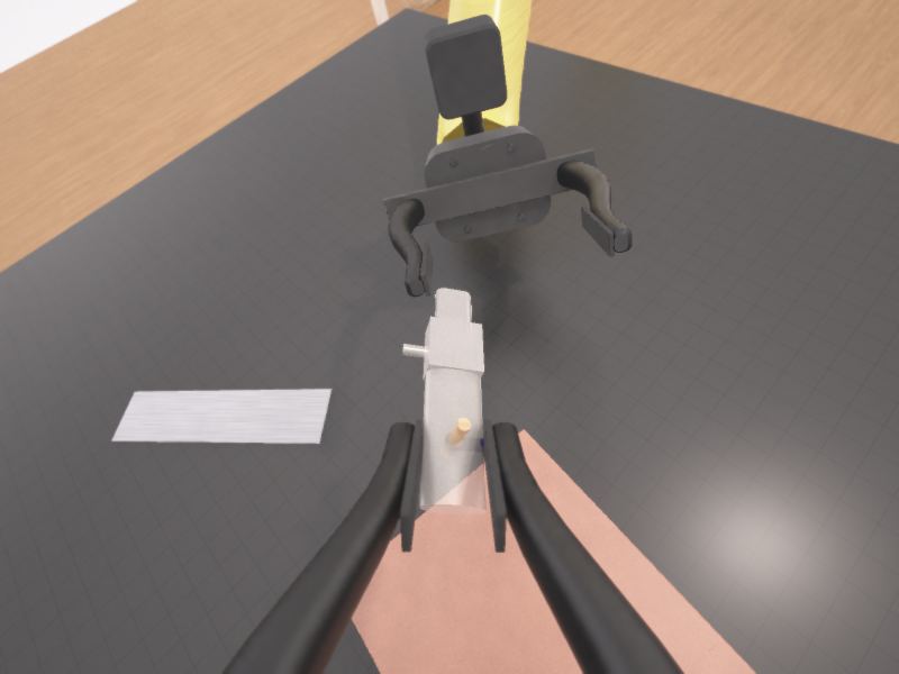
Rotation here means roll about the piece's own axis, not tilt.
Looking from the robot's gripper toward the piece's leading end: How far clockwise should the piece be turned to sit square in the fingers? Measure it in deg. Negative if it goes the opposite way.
-14
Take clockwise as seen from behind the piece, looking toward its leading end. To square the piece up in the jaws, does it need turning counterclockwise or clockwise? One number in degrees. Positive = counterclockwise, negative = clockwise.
14
